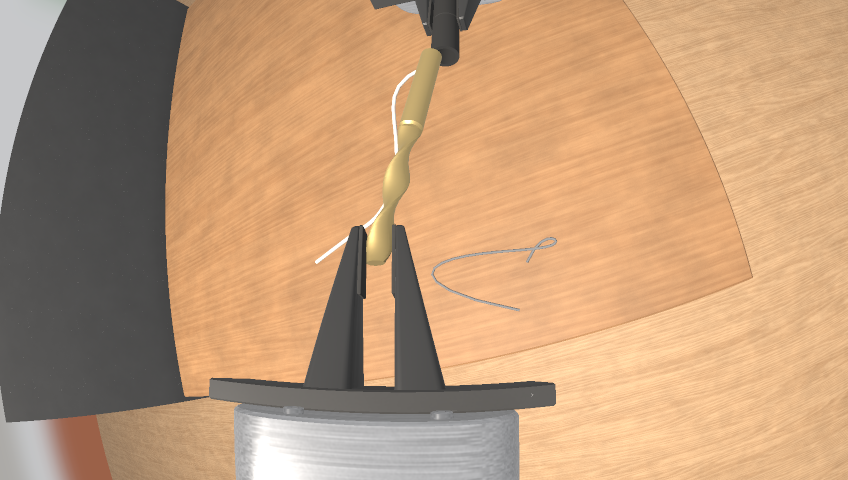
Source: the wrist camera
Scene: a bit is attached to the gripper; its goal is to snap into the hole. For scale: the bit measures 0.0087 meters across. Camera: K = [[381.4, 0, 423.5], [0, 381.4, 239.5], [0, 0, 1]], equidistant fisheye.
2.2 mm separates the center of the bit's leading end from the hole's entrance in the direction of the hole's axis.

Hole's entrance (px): (444, 56)
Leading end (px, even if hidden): (431, 54)
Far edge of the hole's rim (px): (444, 64)
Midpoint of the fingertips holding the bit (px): (379, 229)
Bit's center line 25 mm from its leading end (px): (419, 97)
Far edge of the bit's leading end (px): (431, 60)
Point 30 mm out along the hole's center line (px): (442, 109)
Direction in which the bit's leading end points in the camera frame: [0.20, -0.92, 0.35]
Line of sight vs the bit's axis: 42 degrees
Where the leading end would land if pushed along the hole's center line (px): (432, 51)
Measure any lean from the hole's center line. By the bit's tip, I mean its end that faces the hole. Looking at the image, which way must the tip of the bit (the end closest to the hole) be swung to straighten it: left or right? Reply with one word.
left
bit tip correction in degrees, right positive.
-8
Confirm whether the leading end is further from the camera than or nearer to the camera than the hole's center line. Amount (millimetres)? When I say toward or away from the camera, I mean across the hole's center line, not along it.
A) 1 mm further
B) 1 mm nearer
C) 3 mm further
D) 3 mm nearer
D
